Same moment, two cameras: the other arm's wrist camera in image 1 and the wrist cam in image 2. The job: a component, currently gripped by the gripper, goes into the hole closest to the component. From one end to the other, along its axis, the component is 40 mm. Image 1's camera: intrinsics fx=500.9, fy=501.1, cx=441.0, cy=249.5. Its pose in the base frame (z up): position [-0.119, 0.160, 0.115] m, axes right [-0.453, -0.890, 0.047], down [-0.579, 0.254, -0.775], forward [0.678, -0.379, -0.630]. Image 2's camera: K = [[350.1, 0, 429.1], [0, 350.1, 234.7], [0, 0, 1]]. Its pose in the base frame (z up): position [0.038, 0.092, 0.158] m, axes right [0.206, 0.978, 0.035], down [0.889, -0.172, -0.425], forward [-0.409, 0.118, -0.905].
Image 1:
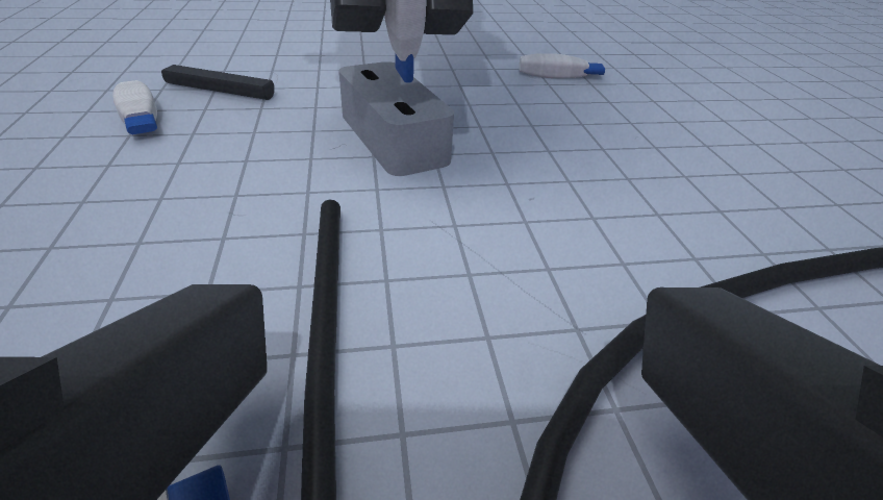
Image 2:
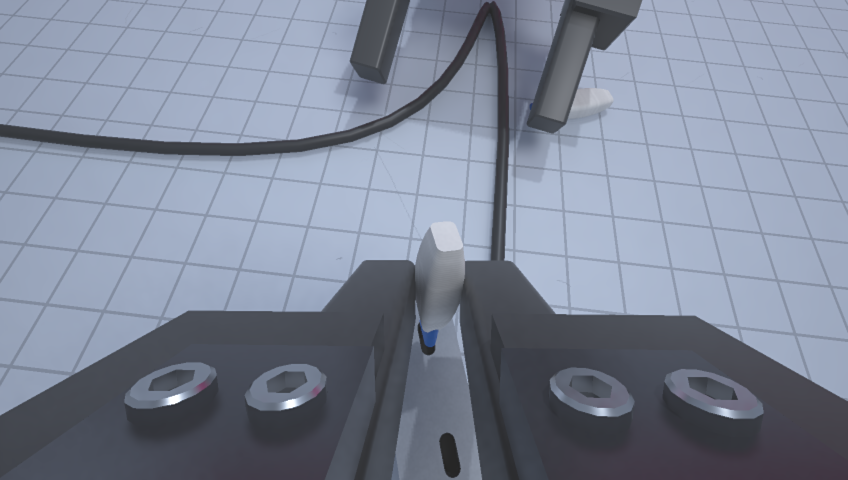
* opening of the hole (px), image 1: (404, 108)
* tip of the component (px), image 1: (404, 74)
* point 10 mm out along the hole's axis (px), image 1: (404, 77)
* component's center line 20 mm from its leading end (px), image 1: (404, 13)
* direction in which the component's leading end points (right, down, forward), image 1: [-0.06, 0.54, 0.84]
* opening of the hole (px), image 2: (426, 337)
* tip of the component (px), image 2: (427, 332)
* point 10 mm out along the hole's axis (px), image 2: (427, 331)
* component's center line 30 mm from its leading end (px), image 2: (440, 265)
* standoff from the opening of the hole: 11.0 mm
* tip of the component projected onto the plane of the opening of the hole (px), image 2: (426, 338)
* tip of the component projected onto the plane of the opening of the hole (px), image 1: (404, 108)

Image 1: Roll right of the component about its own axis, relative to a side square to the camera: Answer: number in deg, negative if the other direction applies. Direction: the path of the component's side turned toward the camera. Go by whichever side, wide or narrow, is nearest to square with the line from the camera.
24

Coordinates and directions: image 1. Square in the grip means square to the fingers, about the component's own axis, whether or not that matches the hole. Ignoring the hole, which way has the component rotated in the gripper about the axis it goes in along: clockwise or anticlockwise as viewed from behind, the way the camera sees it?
anticlockwise

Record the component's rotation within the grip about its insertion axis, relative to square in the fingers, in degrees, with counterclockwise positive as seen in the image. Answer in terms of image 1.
+14°

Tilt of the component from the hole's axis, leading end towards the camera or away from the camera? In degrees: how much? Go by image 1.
away, 18°

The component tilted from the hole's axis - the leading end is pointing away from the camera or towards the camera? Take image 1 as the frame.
away

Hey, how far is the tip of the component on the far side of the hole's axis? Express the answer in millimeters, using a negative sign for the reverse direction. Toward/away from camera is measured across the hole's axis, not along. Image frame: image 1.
0.2

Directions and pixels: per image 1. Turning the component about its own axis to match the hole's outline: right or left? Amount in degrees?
0°
